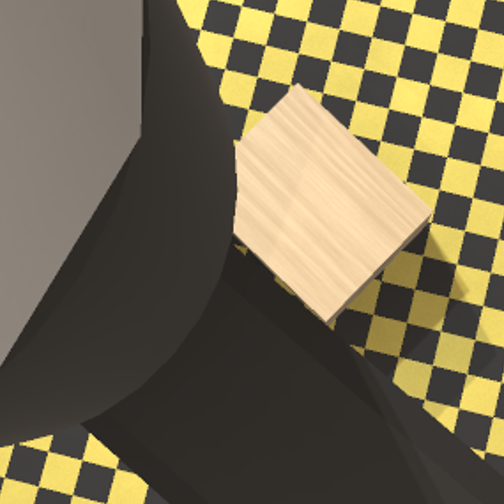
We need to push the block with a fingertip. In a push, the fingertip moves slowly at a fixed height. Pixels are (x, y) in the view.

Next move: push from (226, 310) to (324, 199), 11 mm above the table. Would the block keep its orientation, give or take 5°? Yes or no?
Yes
